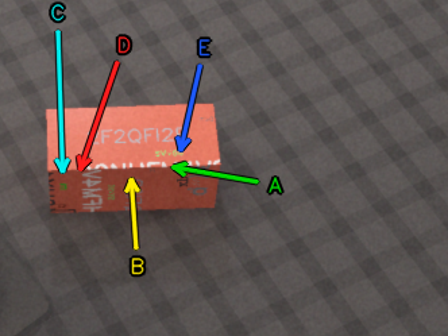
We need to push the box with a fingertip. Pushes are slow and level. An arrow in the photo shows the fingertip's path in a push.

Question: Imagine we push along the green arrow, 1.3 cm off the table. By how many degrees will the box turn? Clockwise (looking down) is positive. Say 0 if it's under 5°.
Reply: 0
